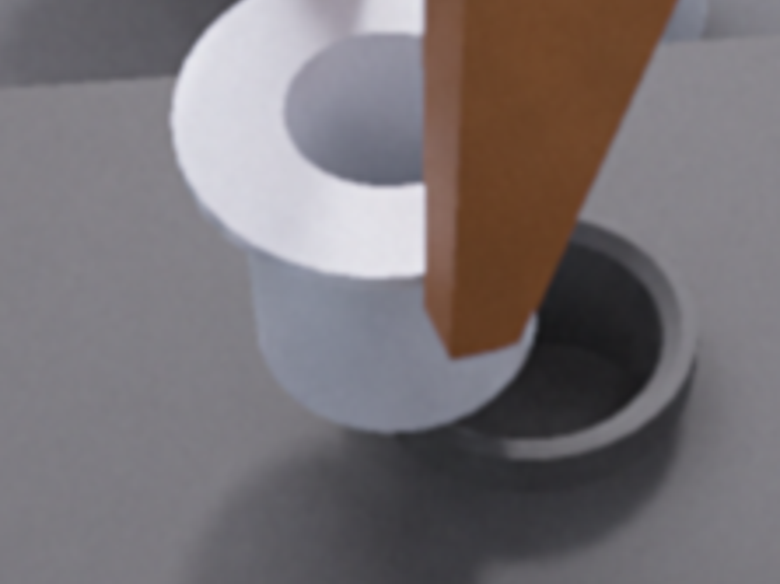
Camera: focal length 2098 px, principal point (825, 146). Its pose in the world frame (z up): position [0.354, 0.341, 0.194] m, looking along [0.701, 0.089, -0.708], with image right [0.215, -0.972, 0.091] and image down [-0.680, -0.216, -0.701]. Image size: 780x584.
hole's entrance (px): (533, 323)
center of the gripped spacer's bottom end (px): (397, 314)
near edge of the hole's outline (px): (541, 429)
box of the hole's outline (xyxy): [399, 226, 665, 430]
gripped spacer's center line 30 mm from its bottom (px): (389, 114)
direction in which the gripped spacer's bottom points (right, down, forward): [-0.13, 0.63, 0.76]
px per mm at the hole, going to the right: 10.0
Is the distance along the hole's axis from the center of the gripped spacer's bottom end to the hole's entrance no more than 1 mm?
no
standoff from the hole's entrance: 0.6 cm
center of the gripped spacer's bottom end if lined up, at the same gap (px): (532, 282)
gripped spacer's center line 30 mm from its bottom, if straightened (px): (378, 91)
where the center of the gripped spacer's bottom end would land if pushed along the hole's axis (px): (400, 356)
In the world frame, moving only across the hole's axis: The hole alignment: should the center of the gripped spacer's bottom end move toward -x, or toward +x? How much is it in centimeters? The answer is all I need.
+x, 0.8 cm
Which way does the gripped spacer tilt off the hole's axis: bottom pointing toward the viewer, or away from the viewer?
away
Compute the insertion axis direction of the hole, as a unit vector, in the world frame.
[0.00, 0.00, -1.00]
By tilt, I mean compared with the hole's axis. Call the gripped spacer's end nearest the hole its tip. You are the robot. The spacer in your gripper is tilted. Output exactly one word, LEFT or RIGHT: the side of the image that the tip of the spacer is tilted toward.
LEFT
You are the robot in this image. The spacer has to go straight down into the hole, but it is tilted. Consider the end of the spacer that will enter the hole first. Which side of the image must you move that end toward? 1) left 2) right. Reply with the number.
2
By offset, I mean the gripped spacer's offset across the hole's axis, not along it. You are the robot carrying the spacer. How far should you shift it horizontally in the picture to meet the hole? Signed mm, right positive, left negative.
+13 mm
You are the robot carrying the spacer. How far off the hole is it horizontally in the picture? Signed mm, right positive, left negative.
-13 mm
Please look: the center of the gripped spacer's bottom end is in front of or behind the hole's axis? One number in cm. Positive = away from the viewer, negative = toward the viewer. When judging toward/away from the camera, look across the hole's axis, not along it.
-0.3
